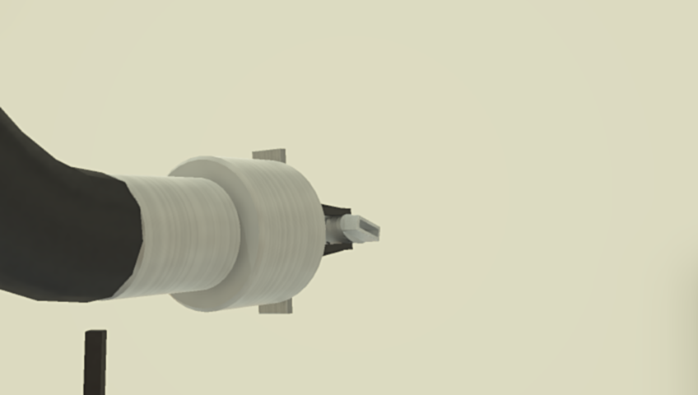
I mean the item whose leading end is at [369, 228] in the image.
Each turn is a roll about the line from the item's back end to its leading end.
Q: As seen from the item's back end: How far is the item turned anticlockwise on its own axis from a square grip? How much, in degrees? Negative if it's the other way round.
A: 16.5
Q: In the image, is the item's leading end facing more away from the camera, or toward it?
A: toward
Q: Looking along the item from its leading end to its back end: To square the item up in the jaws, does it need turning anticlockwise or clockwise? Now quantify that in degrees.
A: 16.5 degrees anticlockwise
